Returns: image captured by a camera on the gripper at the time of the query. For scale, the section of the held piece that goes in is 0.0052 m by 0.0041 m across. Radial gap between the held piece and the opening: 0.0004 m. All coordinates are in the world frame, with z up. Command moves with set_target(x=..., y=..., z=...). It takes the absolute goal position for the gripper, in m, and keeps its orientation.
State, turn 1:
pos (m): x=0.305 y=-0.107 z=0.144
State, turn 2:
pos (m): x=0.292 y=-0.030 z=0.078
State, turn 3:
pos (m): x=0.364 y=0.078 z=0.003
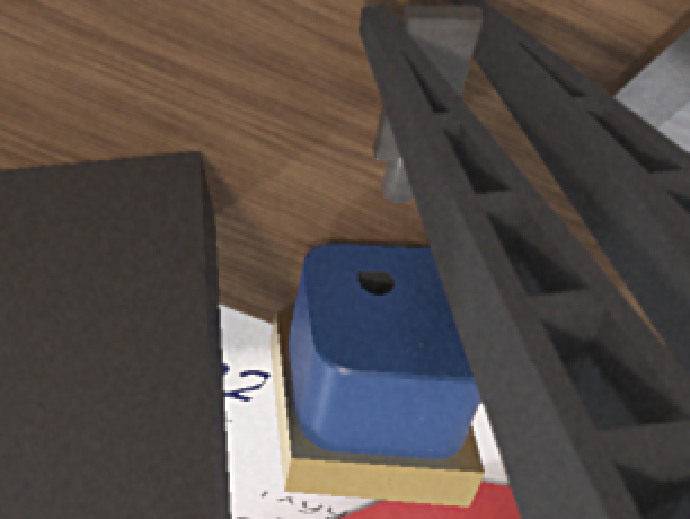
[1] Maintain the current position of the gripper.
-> set_target(x=0.364, y=0.078, z=0.003)
